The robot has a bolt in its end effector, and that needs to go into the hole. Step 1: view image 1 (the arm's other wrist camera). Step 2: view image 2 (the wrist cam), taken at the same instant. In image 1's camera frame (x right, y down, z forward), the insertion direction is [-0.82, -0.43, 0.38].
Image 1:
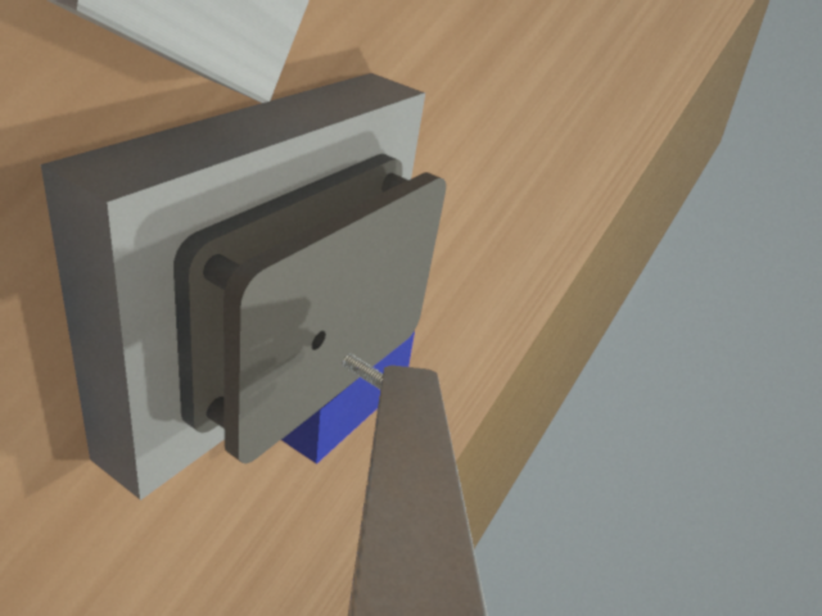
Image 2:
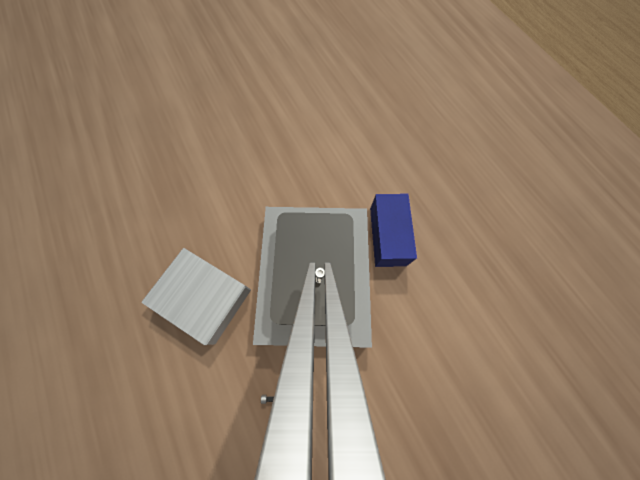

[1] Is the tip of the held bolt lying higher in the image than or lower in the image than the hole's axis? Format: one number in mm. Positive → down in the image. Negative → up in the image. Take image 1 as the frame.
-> 0.5

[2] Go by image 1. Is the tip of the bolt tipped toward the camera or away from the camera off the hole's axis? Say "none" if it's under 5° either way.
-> none

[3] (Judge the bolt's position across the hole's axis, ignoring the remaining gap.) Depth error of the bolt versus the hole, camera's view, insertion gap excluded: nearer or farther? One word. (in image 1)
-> farther

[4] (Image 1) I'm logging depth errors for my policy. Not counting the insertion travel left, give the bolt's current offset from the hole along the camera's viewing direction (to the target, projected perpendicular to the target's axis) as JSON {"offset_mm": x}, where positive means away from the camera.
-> {"offset_mm": 1.4}
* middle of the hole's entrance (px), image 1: [318, 340]
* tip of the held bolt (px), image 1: [346, 359]
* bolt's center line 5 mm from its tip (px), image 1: [366, 372]
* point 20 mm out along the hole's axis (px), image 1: [402, 389]
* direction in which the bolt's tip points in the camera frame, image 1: [-0.81, -0.46, 0.37]
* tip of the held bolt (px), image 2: [318, 280]
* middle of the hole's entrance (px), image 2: [316, 283]
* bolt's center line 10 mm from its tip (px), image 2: [319, 276]
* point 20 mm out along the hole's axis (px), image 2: [315, 276]
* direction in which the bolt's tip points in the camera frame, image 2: [-0.04, 0.31, 0.95]
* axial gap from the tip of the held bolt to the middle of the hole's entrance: 6.6 mm
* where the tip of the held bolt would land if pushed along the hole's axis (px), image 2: [318, 282]
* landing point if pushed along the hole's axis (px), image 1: [320, 344]
